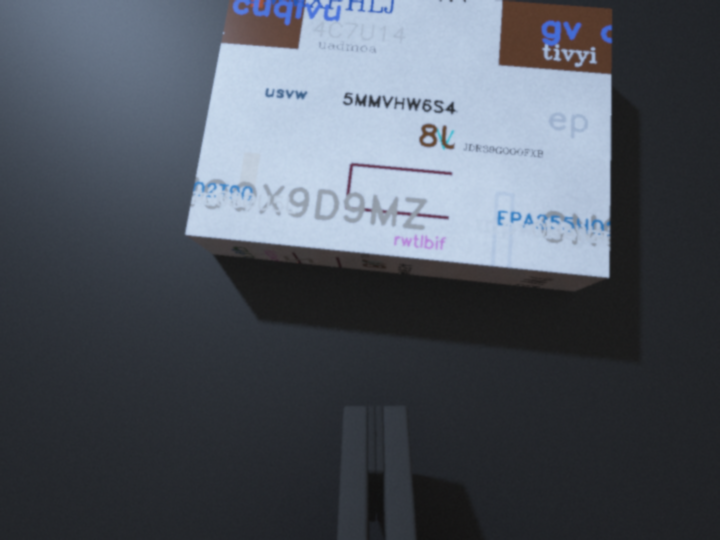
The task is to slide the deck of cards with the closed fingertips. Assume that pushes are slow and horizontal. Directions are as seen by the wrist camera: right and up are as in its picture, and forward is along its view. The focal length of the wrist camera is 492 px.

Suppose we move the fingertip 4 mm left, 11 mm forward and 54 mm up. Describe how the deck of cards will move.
It slides, and turns clockwise by about 5° (seen from above).

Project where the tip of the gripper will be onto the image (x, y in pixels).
(357, 191)

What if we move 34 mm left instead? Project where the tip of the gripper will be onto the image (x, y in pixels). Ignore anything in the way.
(219, 432)

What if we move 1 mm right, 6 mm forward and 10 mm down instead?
(378, 465)

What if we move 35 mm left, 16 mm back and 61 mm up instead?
(186, 127)

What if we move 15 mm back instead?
(378, 458)
